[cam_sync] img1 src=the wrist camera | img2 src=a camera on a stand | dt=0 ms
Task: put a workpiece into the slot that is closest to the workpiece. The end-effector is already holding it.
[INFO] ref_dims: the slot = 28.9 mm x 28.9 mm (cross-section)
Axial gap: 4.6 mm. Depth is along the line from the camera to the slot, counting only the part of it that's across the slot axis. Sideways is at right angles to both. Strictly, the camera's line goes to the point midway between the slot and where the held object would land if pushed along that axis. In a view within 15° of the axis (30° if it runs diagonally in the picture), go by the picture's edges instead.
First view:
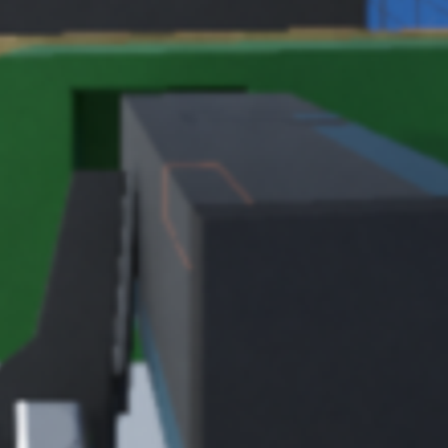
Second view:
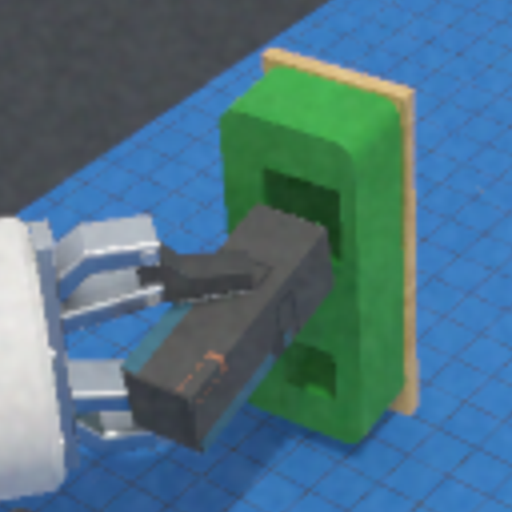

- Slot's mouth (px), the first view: (161,176)

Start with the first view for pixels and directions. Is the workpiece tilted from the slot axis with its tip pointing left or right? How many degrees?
9 degrees left

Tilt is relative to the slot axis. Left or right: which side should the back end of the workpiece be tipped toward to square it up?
Left
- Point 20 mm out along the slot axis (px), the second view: (267,250)
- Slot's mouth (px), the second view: (301,216)
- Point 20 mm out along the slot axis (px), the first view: (154,204)
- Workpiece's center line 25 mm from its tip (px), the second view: (255,295)
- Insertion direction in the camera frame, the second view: [0.52, -0.50, 0.69]
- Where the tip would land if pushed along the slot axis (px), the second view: (305,235)

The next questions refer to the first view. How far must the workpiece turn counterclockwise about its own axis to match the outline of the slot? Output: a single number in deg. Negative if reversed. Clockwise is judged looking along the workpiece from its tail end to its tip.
1
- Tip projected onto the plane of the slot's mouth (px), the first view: (204,170)
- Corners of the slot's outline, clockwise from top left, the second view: (260,165), (339,191), (342,266), (265,239)

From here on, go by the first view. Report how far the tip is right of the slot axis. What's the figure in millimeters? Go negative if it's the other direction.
7.0
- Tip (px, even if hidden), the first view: (204,176)
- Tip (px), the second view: (297,242)

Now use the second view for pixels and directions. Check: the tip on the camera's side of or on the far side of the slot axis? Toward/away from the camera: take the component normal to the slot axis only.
Far side

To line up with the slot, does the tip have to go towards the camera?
Yes
